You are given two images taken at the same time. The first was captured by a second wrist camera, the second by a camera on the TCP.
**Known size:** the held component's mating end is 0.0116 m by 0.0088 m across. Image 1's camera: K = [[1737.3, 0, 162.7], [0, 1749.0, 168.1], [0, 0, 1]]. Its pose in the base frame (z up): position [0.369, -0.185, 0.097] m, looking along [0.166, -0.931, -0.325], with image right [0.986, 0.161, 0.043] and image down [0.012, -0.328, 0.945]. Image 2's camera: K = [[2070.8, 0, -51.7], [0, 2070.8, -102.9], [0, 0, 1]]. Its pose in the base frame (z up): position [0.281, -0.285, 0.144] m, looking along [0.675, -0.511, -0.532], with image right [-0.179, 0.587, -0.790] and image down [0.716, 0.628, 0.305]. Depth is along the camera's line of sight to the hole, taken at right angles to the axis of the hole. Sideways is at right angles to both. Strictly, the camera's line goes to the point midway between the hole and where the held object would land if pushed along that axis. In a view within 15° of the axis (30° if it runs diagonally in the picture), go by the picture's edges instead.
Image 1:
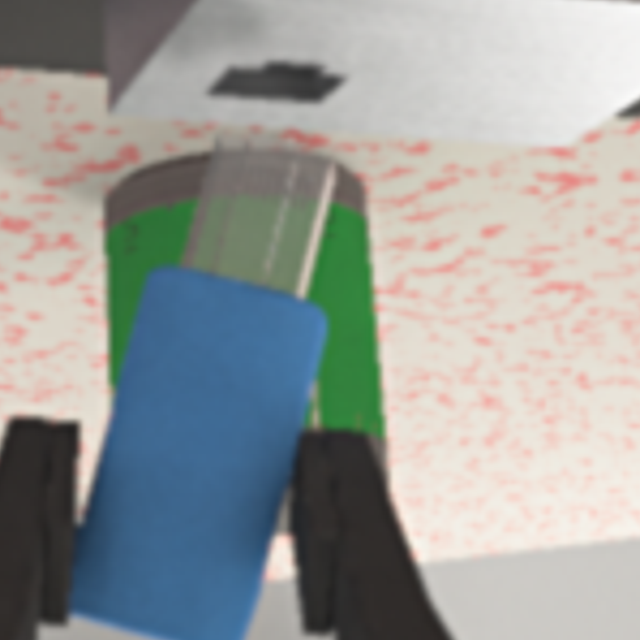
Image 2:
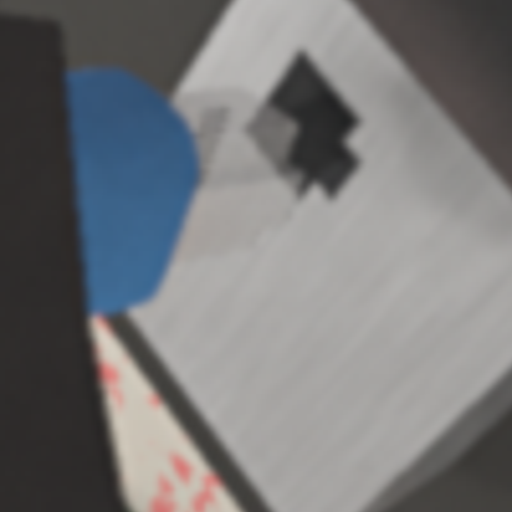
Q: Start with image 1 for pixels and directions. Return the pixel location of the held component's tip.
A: (276, 153)

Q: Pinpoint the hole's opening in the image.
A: (276, 85)

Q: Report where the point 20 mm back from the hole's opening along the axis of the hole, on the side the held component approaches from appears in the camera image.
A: (289, 275)

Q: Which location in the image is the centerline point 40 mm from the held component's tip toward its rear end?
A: (171, 550)

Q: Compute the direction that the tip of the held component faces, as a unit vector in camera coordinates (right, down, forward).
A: [0.26, -0.92, 0.28]

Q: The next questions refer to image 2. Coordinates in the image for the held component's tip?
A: (249, 165)

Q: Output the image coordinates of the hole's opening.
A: (301, 125)

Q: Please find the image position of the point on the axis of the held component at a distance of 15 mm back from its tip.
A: (123, 186)

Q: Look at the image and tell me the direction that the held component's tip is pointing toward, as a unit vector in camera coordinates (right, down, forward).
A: [0.75, -0.02, 0.66]

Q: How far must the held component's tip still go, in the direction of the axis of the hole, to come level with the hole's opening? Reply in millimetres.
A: 8 mm

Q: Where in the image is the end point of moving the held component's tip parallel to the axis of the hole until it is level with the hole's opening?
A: (315, 131)

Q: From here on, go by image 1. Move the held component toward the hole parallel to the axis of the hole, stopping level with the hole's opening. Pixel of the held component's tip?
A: (271, 80)

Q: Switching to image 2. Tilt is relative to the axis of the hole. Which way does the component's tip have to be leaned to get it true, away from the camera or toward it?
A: Toward

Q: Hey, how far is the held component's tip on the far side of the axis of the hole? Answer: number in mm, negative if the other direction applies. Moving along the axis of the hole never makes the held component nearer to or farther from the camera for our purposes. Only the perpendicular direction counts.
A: -1

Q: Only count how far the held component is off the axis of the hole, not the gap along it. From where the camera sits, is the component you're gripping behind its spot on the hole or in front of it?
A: In front

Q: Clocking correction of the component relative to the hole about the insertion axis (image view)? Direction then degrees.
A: CW 23 deg

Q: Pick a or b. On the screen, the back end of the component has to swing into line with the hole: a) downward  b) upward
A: a

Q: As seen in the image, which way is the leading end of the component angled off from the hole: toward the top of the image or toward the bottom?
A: bottom

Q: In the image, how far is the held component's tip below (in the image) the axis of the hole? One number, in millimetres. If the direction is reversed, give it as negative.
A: 1
